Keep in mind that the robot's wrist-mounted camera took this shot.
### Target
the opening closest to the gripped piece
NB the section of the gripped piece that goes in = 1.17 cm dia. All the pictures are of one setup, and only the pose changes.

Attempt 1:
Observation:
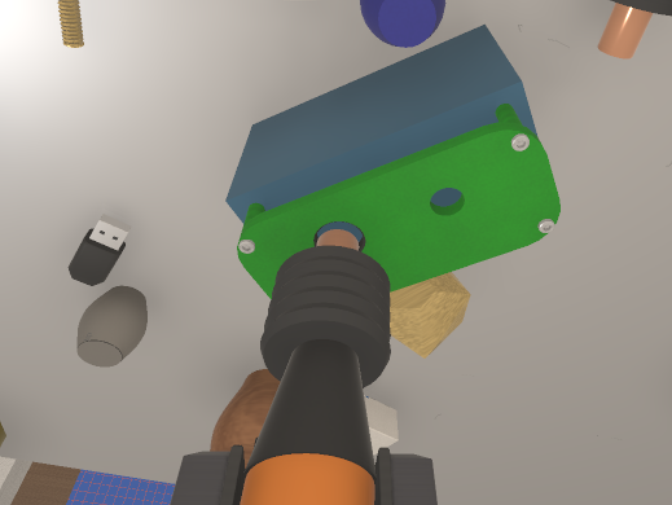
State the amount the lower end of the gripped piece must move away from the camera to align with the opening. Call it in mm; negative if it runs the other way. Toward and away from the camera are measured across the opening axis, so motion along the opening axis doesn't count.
0

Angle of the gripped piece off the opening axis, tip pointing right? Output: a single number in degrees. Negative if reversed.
3
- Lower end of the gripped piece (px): (338,244)
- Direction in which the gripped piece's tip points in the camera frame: [-0.01, -0.60, 0.80]

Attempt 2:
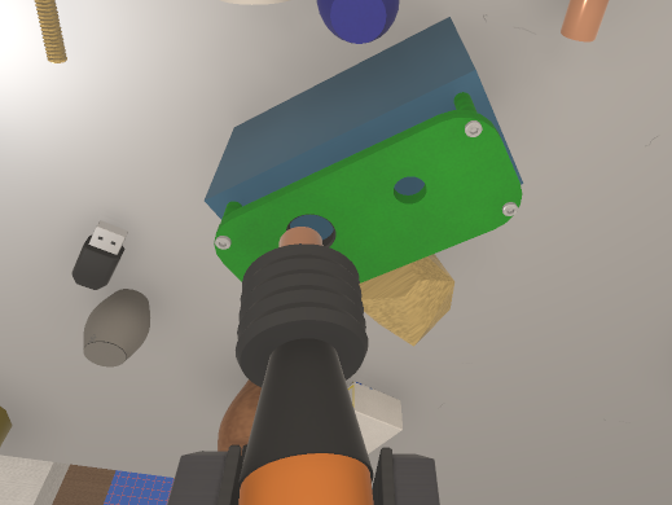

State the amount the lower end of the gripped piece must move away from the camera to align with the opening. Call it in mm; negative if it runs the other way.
4

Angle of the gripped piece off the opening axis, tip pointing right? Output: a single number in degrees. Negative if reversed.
-6
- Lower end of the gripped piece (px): (300,241)
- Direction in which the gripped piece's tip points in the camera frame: [-0.15, -0.62, 0.77]

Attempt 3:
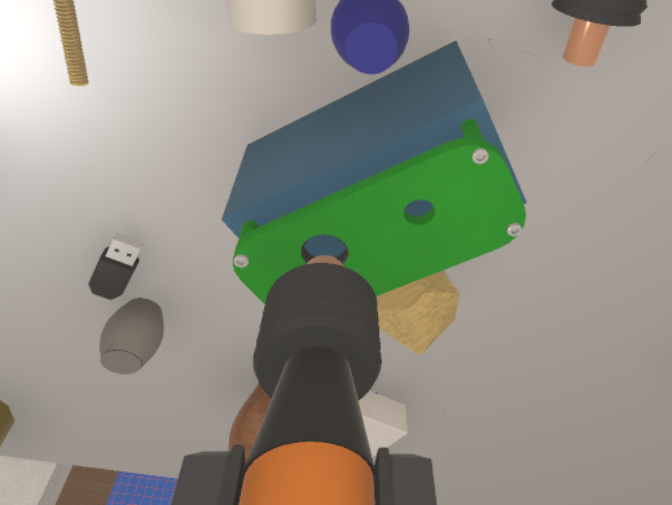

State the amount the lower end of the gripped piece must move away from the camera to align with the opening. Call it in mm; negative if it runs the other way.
2

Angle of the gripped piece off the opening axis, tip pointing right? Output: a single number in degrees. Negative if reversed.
0
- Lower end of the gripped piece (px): (324,271)
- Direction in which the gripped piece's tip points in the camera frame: [-0.07, -0.47, 0.88]

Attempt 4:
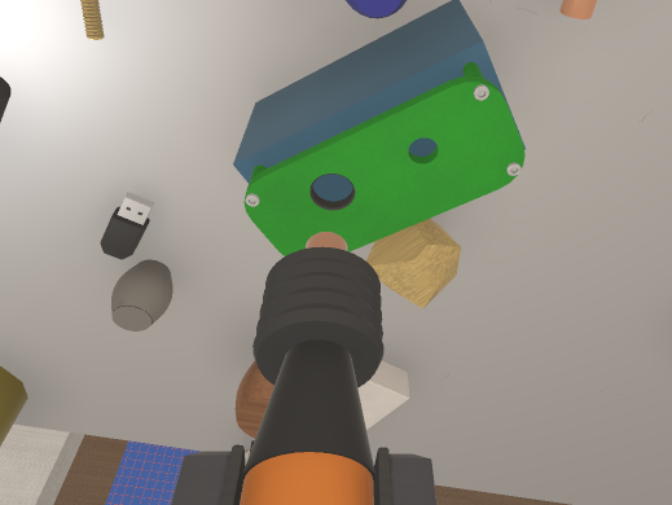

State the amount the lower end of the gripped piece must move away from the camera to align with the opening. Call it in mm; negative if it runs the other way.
0

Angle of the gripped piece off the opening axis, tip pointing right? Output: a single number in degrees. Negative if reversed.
0
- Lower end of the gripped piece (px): (326,247)
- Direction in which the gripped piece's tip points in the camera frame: [-0.05, -0.59, 0.80]

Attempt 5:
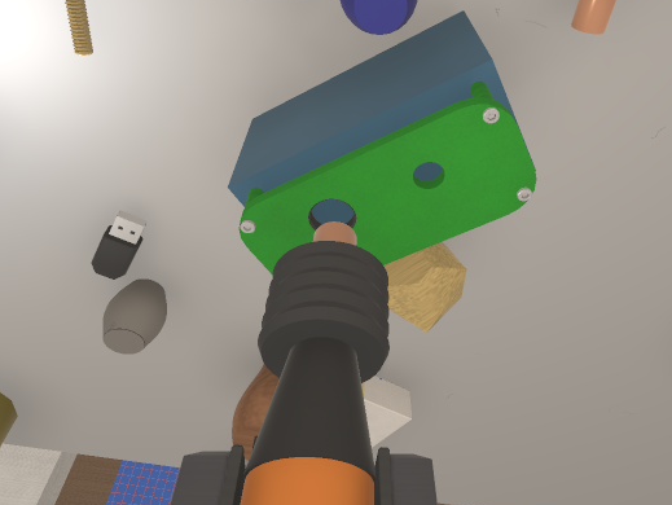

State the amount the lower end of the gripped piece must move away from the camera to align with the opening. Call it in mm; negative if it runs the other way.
5

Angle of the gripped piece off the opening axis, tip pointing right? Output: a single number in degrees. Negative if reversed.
2
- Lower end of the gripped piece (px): (335,236)
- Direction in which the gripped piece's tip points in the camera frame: [-0.01, -0.64, 0.77]

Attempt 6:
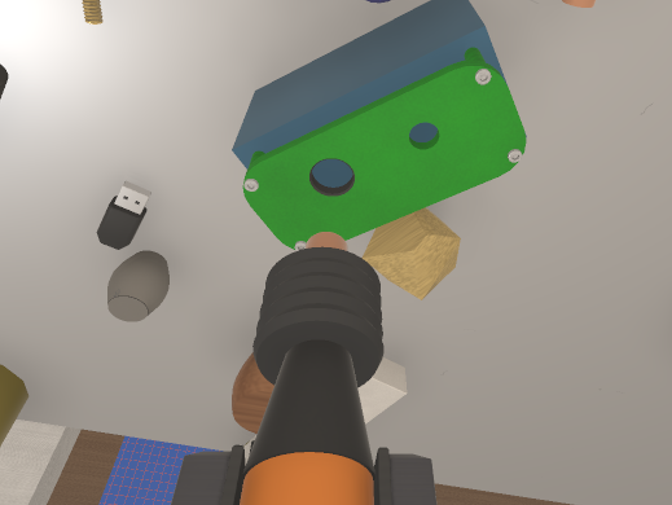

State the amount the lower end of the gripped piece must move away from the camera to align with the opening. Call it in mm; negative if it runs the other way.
-5

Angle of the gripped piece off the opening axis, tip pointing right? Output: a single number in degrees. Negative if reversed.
0
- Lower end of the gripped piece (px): (326,247)
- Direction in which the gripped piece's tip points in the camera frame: [-0.05, -0.59, 0.80]

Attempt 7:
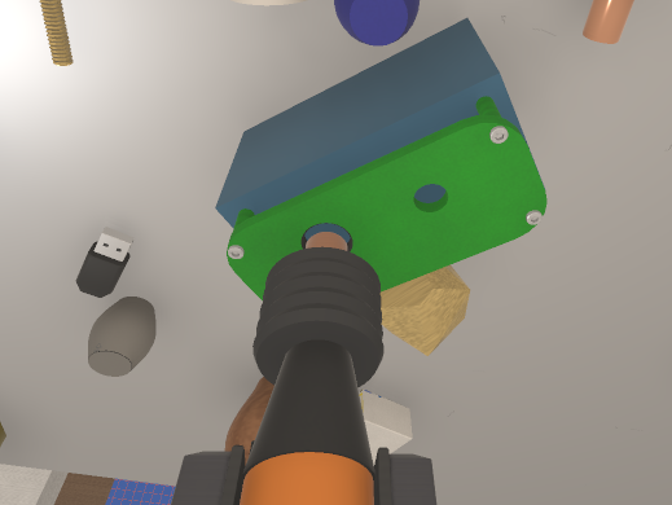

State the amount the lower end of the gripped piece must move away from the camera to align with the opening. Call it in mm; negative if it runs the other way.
0

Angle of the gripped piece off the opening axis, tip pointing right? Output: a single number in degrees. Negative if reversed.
0
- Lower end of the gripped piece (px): (326,247)
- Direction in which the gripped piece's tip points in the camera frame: [-0.05, -0.59, 0.80]
